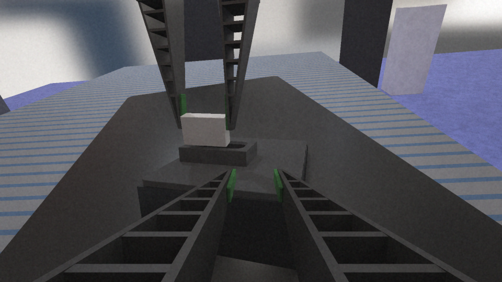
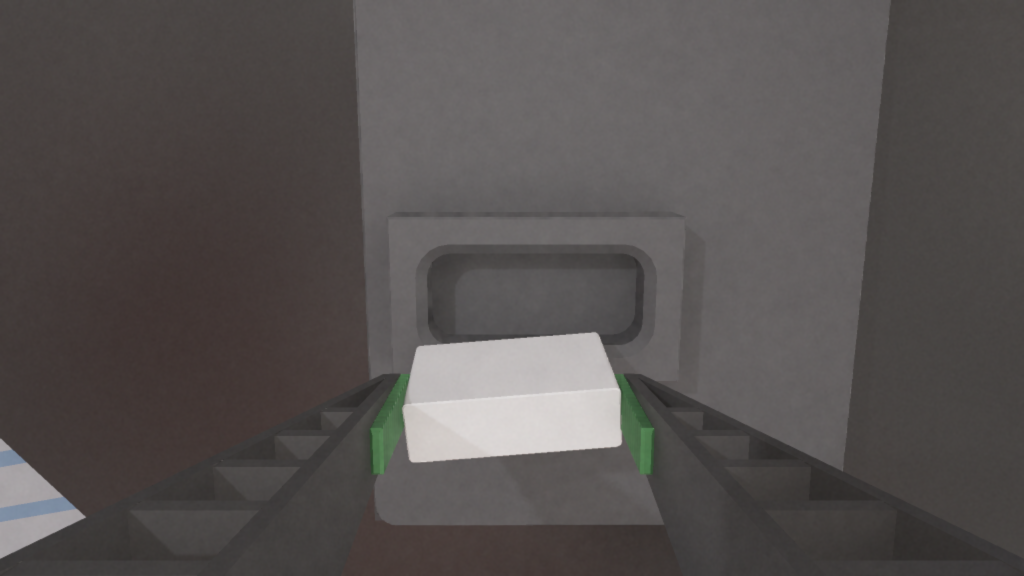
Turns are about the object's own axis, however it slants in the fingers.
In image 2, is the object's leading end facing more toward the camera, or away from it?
Away
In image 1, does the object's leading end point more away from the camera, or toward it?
Away
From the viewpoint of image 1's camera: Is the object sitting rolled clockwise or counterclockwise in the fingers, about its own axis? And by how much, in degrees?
Counterclockwise, 4 deg
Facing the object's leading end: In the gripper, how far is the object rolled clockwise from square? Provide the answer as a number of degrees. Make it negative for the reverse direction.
4
